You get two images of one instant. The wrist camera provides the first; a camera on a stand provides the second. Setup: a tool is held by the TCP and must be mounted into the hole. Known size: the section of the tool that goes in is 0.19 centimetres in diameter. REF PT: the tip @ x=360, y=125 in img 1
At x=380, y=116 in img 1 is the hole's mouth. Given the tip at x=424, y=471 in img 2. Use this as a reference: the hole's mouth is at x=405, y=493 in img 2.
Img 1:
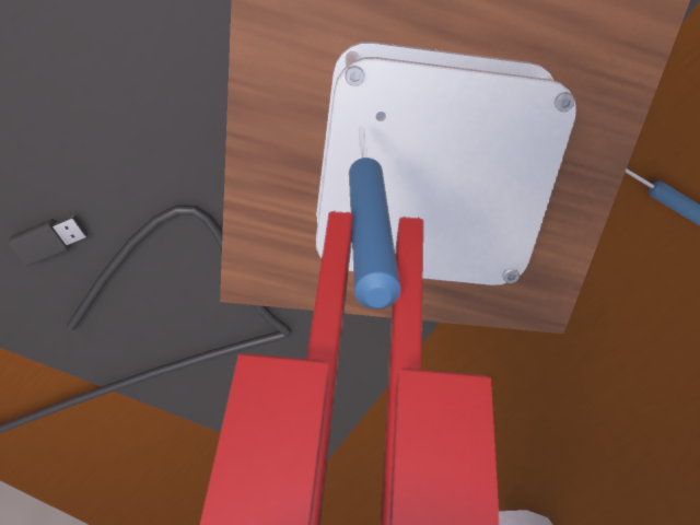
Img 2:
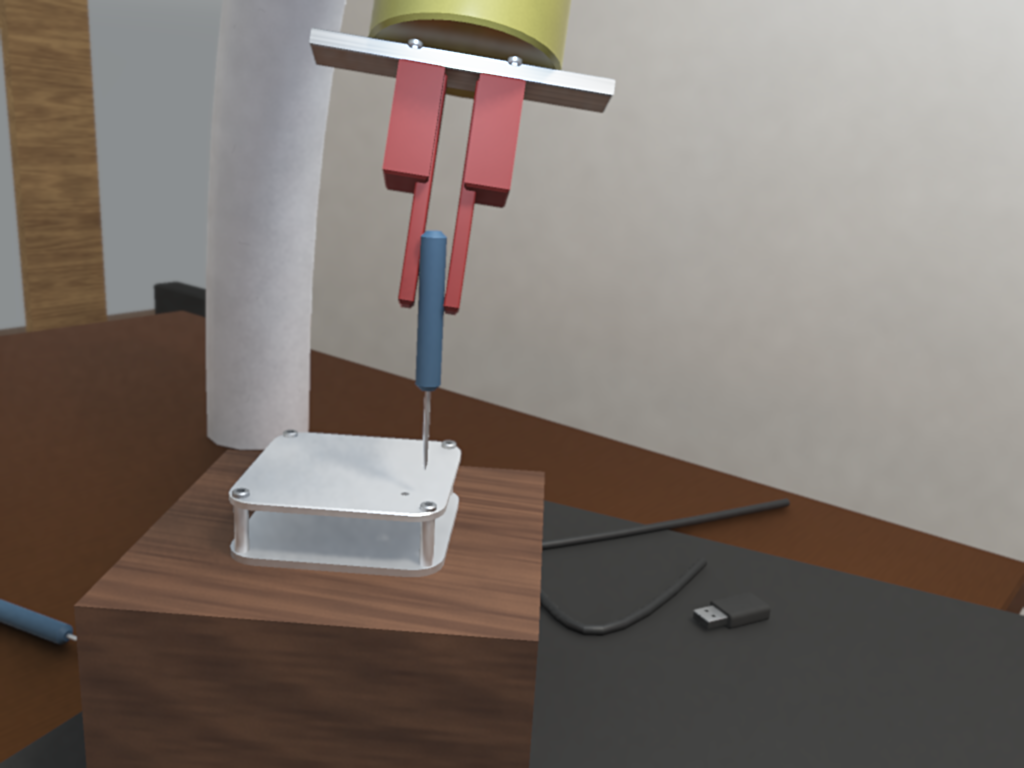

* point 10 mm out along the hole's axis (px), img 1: x=383, y=127
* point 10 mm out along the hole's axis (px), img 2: x=405, y=467
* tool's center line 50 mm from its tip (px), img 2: x=430, y=332
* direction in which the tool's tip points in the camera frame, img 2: [-0.06, 0.97, 0.22]
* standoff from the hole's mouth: 8.8 mm
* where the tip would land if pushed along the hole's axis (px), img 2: x=423, y=494
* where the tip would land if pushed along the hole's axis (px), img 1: x=359, y=115

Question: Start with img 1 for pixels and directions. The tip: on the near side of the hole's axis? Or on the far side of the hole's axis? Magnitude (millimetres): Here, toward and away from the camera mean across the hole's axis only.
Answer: near side, 1.5 mm

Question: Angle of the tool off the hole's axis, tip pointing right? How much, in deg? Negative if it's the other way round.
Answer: 1.0

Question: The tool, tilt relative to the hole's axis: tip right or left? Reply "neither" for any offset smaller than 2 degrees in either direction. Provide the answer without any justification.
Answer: neither

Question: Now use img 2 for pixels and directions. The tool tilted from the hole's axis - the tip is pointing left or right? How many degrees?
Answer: left, 0.3 degrees
